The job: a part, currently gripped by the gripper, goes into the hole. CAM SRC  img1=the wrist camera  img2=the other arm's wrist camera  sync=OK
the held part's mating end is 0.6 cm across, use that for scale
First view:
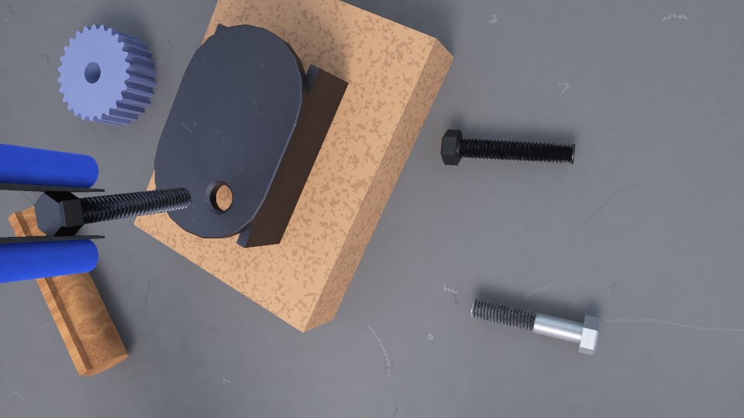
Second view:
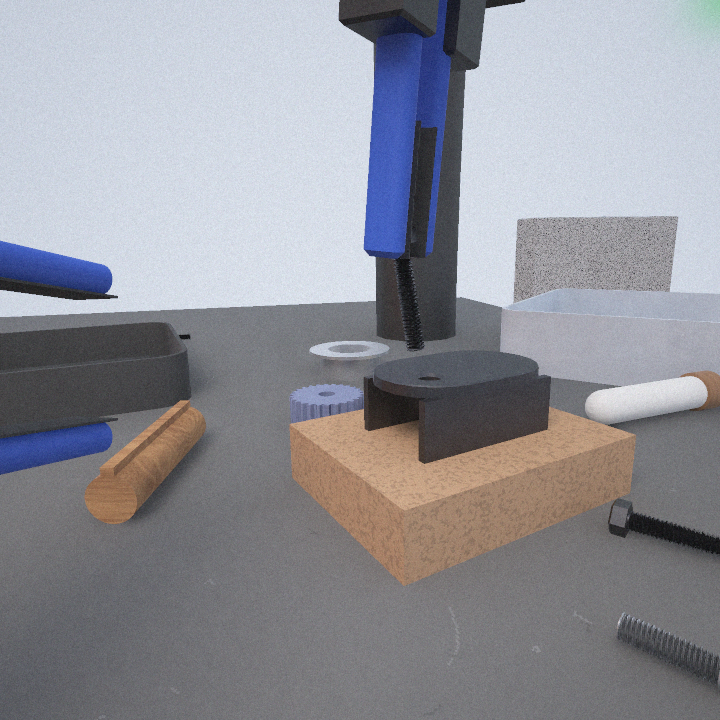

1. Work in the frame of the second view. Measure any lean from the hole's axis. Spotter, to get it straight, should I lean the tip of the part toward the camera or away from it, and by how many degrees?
Toward the camera, 3°

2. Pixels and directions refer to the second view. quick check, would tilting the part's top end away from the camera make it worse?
no

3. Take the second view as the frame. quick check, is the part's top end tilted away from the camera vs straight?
no

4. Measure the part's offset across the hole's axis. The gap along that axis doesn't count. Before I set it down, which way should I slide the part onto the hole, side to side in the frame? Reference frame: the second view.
Right

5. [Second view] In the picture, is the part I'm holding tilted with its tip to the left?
No

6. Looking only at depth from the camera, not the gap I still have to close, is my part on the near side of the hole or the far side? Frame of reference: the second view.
It's on the far side.
